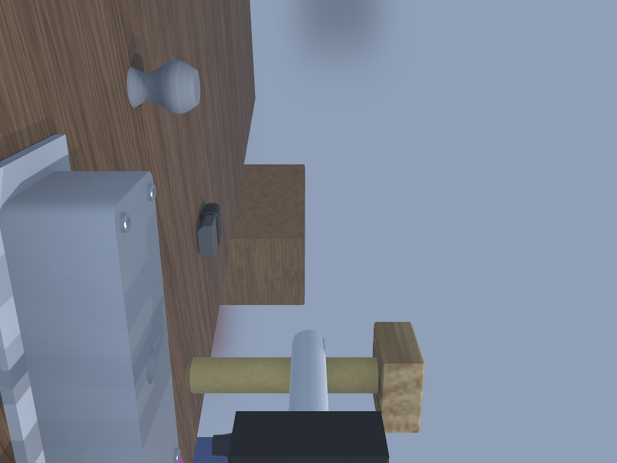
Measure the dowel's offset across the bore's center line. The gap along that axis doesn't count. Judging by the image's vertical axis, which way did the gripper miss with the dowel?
Down

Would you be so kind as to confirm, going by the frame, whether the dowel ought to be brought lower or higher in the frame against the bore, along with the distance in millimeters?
Higher, 2.7 mm

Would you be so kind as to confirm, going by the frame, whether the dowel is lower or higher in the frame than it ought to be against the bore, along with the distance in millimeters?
Lower, 2.7 mm
